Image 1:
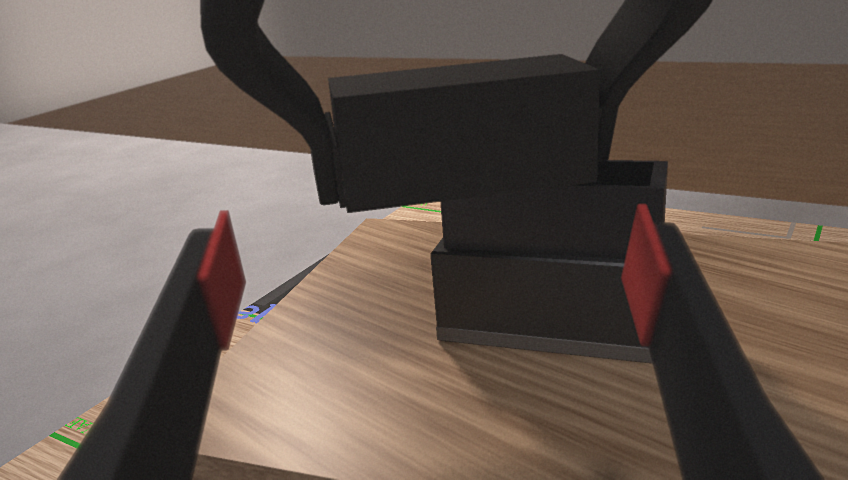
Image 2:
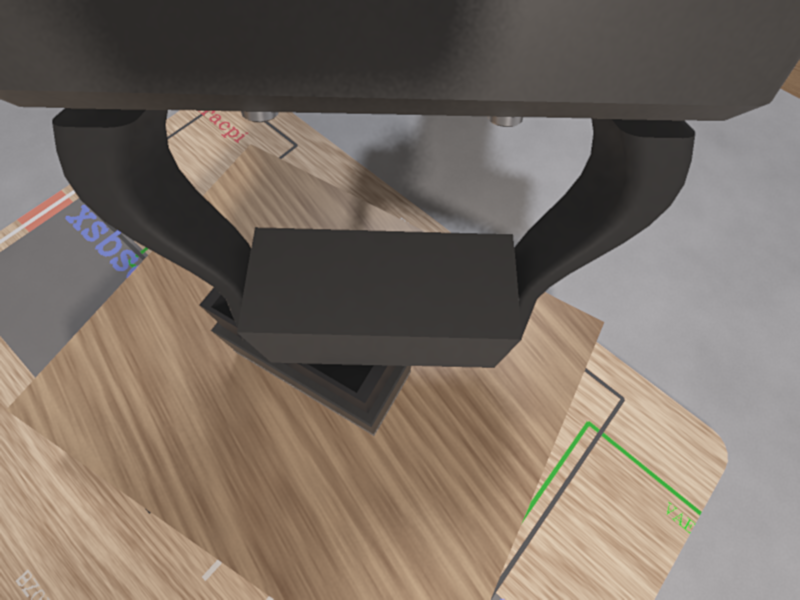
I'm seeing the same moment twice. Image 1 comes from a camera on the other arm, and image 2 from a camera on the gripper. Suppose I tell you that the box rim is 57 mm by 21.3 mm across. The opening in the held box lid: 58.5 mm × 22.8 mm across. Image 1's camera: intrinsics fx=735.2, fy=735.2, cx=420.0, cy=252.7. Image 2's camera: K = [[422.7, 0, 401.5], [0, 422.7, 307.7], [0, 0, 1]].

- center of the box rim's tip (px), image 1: (553, 171)
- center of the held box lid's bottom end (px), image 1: (463, 181)
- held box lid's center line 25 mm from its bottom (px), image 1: (457, 85)
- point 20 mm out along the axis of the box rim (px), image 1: (552, 96)
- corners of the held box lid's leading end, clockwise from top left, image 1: (340, 181), (561, 154), (597, 182), (347, 213)
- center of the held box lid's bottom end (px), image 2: (384, 320)
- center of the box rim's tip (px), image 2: (300, 321)
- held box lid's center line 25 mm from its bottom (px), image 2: (382, 285)
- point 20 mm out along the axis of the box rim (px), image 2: (284, 294)
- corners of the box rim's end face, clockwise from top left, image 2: (243, 250), (403, 339), (364, 403), (198, 305)
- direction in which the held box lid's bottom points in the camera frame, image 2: [-0.02, 0.36, 0.93]
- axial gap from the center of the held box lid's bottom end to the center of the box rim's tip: 1 mm
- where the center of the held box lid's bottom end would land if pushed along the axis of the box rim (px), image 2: (384, 321)
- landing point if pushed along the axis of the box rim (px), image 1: (463, 184)

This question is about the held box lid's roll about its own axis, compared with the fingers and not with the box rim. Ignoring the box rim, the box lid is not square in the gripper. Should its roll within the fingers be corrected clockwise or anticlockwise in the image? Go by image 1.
Anticlockwise

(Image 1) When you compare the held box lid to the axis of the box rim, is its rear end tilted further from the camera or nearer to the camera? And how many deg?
further, 1.0°

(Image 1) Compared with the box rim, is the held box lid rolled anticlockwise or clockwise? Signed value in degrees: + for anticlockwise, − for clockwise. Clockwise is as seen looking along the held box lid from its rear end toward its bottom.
+28.5

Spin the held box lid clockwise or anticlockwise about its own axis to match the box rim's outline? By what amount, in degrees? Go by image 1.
clockwise, 28.5°

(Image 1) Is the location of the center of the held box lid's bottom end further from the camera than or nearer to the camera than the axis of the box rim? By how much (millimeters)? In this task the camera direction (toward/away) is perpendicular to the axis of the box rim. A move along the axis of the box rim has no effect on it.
nearer, 7 mm

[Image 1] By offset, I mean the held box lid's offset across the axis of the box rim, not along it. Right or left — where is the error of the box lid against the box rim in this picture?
Left

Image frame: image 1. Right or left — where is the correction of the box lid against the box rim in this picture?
Right

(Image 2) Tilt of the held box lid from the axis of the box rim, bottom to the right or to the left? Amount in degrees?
right, 1.0°
